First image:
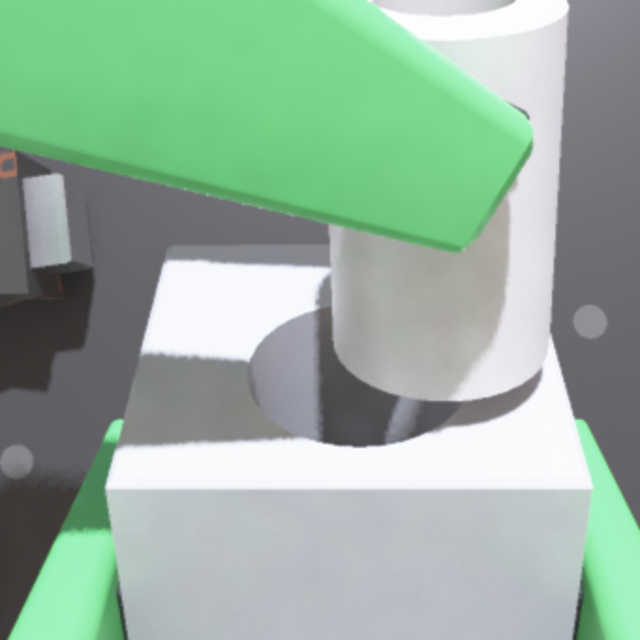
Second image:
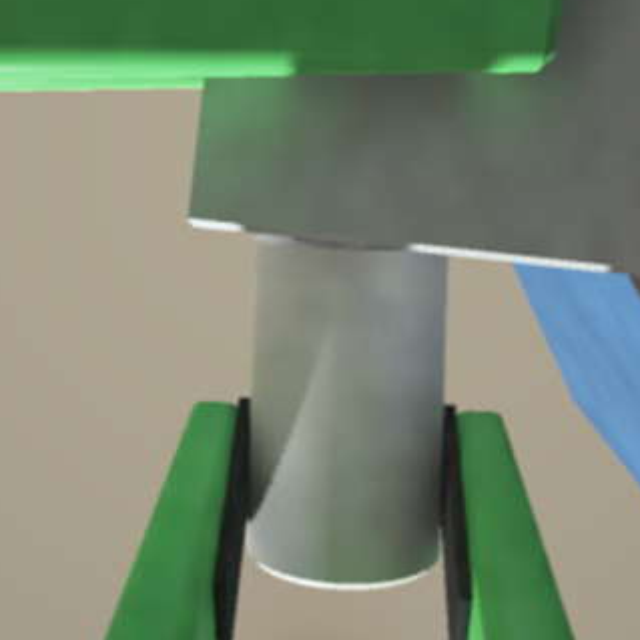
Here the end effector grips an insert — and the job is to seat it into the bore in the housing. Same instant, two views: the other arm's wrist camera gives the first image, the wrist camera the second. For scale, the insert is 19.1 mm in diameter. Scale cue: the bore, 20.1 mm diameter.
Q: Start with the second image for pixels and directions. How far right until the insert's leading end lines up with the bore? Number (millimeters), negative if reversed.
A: -0.4
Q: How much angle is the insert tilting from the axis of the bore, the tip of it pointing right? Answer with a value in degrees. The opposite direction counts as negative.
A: -5
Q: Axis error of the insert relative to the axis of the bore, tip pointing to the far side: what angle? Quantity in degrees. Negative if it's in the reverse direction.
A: 1
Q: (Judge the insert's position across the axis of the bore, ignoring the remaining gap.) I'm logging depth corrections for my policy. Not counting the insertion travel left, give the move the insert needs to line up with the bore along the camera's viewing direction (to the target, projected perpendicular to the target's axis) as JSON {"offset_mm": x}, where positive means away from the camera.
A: {"offset_mm": -7.4}
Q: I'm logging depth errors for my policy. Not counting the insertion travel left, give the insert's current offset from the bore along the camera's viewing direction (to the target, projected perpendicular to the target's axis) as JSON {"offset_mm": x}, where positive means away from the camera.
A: {"offset_mm": 7.4}
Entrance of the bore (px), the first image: x=358, y=369
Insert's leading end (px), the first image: x=440, y=338
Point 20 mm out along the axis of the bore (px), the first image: x=358, y=174
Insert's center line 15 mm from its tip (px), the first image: x=441, y=184
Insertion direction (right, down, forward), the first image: [0.02, 0.88, 0.48]
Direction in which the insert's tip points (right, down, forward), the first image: [0.04, 0.92, 0.40]
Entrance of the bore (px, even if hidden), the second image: x=349, y=219
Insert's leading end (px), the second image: x=351, y=240
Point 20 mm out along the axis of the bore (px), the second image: x=324, y=433
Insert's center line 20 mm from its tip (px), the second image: x=345, y=442
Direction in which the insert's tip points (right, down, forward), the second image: [0.03, -1.00, -0.02]
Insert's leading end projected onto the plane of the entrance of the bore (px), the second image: x=354, y=213
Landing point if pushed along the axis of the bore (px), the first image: x=439, y=361
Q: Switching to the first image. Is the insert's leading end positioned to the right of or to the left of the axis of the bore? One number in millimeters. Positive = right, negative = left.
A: 7.3
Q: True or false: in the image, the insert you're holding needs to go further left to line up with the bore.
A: True
